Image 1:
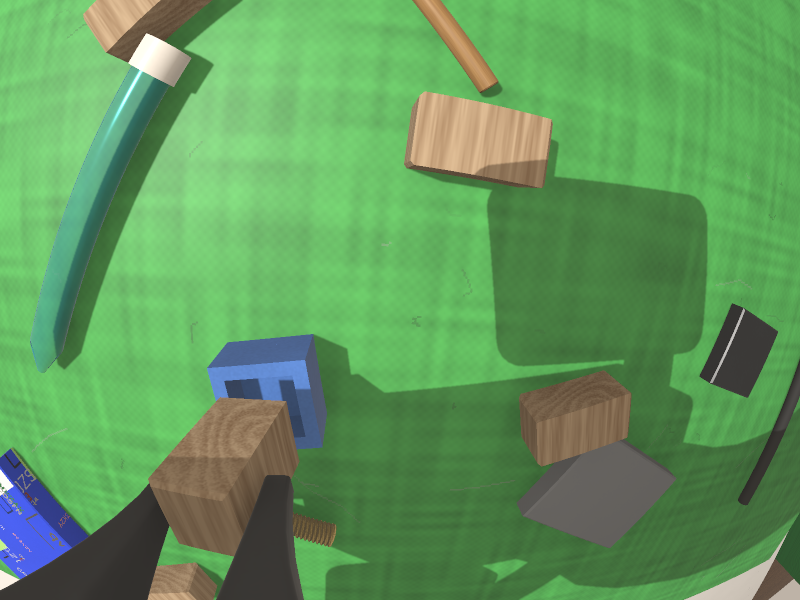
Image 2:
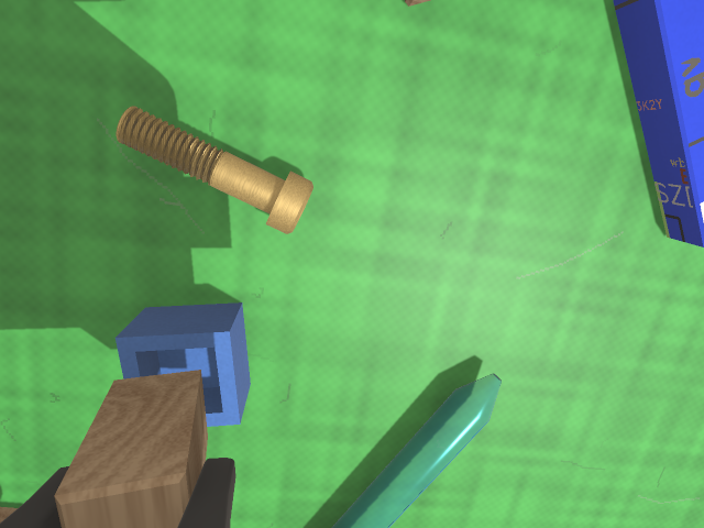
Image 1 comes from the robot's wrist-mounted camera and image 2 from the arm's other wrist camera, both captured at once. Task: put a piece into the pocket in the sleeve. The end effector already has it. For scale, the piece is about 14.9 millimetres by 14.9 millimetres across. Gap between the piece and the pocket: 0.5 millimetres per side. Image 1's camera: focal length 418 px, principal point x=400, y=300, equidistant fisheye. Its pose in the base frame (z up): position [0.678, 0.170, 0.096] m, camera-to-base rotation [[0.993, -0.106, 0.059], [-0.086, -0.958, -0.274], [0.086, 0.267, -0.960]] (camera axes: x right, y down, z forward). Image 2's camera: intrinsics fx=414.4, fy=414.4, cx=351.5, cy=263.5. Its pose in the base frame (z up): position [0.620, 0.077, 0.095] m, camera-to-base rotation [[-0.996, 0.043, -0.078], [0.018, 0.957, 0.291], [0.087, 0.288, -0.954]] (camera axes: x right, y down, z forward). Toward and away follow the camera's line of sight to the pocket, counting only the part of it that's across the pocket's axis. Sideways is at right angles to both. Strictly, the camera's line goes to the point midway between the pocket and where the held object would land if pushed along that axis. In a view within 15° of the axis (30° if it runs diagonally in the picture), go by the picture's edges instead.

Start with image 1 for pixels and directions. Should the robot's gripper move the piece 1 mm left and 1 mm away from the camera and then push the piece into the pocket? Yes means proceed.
No. Tilt the piece's back end 8° right and 6° toward the camera, pivoting on its tip. Then make that move, and slide it straight in.
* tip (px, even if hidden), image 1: x=260, y=428
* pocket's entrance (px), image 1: x=265, y=409
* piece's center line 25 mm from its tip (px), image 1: x=207, y=510
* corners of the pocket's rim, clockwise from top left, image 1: x=224, y=380, x=292, y=375, x=305, y=436, x=241, y=440
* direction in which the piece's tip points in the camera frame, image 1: [0.09, -0.30, 0.95]
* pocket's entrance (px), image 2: x=180, y=383
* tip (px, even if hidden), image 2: x=164, y=407
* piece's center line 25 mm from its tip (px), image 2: x=134, y=513
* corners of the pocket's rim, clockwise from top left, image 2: x=135, y=351, x=214, y=347, x=223, y=412, x=147, y=417
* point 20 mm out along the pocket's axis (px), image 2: x=143, y=451
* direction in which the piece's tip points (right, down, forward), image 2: [-0.26, -0.26, 0.93]
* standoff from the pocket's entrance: 8 mm
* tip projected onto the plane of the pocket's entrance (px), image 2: x=177, y=383
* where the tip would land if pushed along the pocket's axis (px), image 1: x=268, y=409
